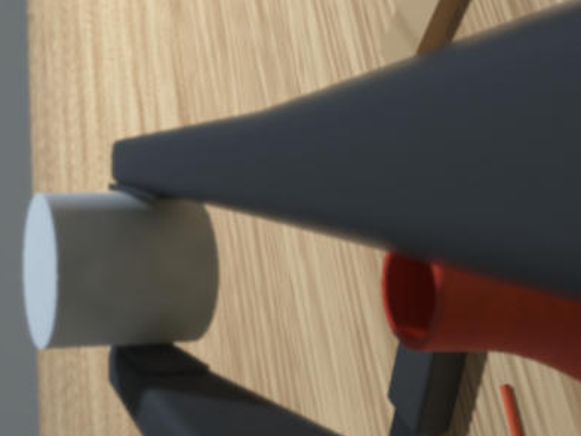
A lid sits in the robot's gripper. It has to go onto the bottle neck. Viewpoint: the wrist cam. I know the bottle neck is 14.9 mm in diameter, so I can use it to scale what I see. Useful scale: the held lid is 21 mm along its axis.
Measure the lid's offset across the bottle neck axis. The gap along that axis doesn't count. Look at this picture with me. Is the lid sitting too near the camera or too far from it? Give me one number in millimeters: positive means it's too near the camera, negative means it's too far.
-17.0 mm

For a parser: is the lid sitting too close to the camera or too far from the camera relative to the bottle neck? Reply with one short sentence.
It is too far from the camera.

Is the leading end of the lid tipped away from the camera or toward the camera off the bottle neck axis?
Away

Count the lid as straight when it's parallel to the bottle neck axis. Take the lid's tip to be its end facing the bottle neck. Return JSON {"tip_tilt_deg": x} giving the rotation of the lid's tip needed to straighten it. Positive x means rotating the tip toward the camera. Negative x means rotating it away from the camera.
{"tip_tilt_deg": 5}

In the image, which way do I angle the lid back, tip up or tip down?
Tip down

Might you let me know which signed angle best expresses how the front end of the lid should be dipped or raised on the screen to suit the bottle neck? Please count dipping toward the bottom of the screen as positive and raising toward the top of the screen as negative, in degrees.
+2°

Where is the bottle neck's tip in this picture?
(409, 288)

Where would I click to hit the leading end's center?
(191, 266)

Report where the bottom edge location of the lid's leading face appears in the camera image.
(194, 341)

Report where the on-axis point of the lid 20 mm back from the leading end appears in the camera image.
(46, 269)

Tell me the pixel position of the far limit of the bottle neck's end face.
(380, 287)

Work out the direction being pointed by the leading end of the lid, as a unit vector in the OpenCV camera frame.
[0.96, 0.02, 0.28]

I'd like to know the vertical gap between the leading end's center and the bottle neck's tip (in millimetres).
22.5 mm

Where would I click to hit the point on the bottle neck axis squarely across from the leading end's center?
(232, 287)

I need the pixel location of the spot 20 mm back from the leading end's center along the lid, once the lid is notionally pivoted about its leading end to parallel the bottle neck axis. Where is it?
(43, 264)

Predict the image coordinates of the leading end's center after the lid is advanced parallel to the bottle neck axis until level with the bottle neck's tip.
(346, 268)

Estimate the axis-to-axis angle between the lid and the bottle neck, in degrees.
6 deg
